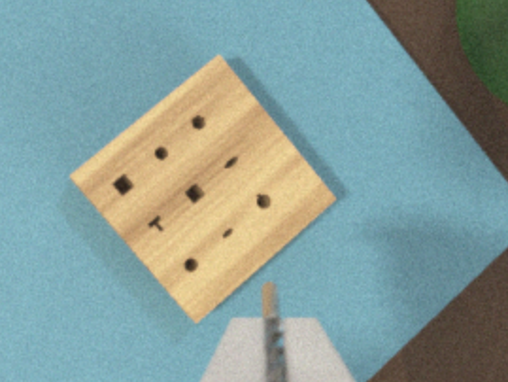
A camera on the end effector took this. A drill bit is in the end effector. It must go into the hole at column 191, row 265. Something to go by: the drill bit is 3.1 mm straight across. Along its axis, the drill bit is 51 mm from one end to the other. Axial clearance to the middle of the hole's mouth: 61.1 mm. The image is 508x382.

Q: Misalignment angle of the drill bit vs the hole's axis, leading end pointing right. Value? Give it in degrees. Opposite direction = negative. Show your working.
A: Leading end at (269, 289)
30 mm back along its center line: (273, 337)
If it were straight, that would be at (318, 308)
The difference has a component of 43.2 px left
At about 6.72 px/mm, that's 43.2 / 6.72 = 6.4 mm
Its rear end leans asin(6.4 / 30) = 12° that way, so its leading end points right
So: 12
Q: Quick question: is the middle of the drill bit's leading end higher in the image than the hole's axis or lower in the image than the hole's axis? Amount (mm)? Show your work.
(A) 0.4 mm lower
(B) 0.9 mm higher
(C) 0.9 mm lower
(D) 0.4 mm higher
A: Leading end at (269, 289), hole at (191, 265)
Gap along the axis ≈ 61.1 mm
Pushed straight in, it lands at (213, 268)
Its miss has a component of 3.7 px down in the image
Scale that way ≈ 3.95 px/mm
Offset = 3.7 / 3.95 = 0.9 mm
So: C
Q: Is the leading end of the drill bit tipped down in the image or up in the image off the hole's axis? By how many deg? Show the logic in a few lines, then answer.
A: Leading end at (269, 289)
30 mm back along its center line: (273, 337)
If it were straight, that would be at (318, 308)
The difference has a component of 28.7 px down in the image
At about 7.0 px/mm, that's 28.7 / 7.0 = 4.1 mm
Its rear end leans asin(4.1 / 30) = 8° that way, so its leading end points up in the image
So: 8° up
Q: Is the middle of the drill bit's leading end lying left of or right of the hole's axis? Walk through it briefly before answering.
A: Leading end at (269, 289), hole at (191, 265)
Gap along the axis ≈ 61.1 mm
Pushed straight in, it lands at (213, 268)
Its miss has a component of 22.2 px right
Scale that way ≈ 3.9 px/mm
Offset = 22.2 / 3.9 = 5.7 mm
So: Right
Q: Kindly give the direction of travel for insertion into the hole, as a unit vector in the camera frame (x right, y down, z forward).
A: [-0.22, 0.03, 0.98]
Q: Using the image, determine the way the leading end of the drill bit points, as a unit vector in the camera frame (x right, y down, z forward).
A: [0.00, -0.11, 0.99]
